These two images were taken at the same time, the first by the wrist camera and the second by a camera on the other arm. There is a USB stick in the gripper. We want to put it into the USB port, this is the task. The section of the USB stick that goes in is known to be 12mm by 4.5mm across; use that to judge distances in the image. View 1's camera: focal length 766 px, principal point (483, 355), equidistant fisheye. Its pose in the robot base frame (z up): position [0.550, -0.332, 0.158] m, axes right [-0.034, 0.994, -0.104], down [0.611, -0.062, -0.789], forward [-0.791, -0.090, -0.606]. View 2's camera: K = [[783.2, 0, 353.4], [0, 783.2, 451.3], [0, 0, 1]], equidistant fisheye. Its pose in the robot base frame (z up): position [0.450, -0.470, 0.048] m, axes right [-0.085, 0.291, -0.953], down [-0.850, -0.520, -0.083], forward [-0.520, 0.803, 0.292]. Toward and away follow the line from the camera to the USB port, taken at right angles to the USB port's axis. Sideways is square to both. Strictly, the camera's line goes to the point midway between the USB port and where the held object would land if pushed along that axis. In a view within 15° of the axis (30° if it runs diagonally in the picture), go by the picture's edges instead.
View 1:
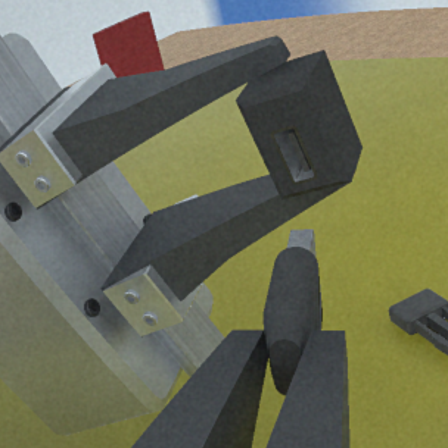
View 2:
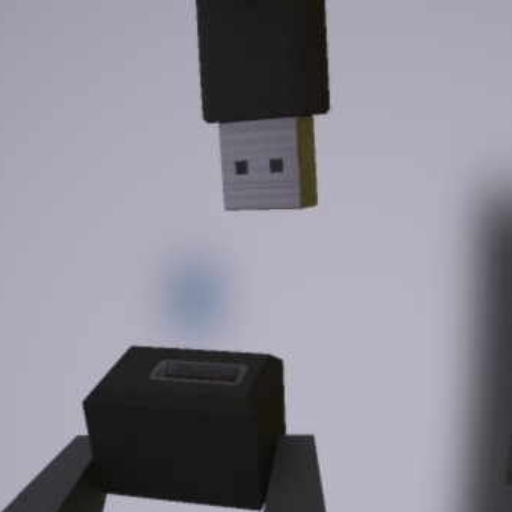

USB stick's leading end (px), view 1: (304, 256)
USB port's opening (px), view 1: (294, 155)
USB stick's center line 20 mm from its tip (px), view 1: (295, 313)
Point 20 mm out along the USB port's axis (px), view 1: (271, 206)
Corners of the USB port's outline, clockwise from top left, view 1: (273, 134), (293, 128), (314, 176), (295, 181)
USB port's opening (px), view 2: (198, 372)
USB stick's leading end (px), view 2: (270, 208)
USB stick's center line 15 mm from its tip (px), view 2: (263, 95)
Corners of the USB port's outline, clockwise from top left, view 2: (164, 362), (243, 367), (234, 382), (153, 377)
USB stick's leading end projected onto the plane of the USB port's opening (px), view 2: (276, 366)
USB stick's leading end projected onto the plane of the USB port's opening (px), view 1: (327, 193)
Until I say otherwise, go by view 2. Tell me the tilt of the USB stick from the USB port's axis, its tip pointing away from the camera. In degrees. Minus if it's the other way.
-10
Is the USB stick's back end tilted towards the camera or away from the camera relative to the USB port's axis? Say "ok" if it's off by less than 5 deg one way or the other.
Away
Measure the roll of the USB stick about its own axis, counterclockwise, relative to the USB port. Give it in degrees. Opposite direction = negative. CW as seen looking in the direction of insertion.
-17
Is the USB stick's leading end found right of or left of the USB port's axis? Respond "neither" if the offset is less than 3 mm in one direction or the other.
Right
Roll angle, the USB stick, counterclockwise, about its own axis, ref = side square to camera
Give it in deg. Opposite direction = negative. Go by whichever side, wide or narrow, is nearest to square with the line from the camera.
-32
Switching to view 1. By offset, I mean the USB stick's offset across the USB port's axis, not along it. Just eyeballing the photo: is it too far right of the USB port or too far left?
It's too far right.
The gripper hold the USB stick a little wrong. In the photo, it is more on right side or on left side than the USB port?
Right side
